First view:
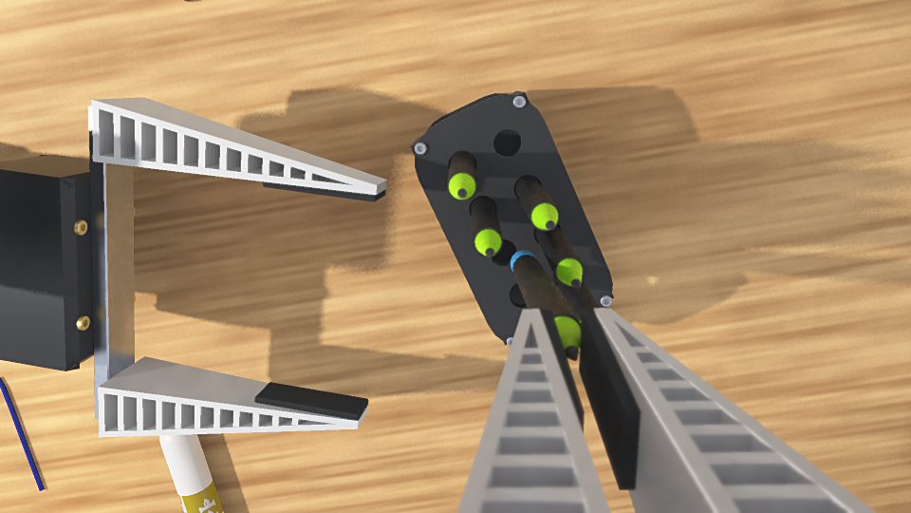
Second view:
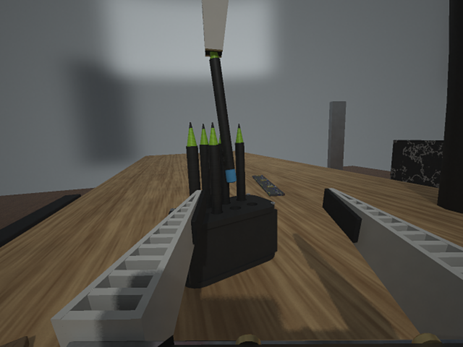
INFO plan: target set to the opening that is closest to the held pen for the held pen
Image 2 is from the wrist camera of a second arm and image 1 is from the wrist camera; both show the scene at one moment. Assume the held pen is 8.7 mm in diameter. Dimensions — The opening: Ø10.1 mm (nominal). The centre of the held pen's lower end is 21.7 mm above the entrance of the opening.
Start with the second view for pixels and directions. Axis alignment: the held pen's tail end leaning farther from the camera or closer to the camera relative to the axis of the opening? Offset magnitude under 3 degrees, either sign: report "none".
none

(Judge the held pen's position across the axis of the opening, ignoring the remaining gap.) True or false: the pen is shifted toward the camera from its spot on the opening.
False

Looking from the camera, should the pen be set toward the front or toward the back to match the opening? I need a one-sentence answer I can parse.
It should be set toward the front.

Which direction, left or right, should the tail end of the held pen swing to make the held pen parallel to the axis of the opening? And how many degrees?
Right, 6 degrees

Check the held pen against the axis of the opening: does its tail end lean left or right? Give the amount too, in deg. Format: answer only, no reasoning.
Left, 6 degrees

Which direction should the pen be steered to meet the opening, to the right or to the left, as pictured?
It should be steered to the right.

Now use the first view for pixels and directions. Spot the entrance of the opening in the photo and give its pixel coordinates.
(503, 252)

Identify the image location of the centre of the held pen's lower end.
(523, 262)

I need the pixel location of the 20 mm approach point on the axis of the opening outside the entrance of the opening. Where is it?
(506, 266)

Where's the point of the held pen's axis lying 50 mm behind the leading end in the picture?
(538, 290)

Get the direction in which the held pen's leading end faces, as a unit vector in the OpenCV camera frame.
[0.01, -0.14, 0.99]

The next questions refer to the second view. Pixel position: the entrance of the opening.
(235, 207)

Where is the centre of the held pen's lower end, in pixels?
(231, 182)

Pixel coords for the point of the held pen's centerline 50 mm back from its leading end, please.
(223, 123)

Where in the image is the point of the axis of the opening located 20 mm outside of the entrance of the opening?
(234, 185)

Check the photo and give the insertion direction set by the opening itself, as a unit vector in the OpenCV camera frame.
[0.04, 0.99, 0.17]

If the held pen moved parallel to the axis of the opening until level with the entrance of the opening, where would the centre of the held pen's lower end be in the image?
(232, 206)

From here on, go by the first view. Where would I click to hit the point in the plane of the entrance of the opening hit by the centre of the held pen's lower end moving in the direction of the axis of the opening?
(518, 248)

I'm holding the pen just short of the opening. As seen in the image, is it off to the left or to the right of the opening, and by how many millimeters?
To the right, 5.5 mm

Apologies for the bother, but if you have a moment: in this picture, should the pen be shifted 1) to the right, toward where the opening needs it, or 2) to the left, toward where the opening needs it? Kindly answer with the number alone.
2
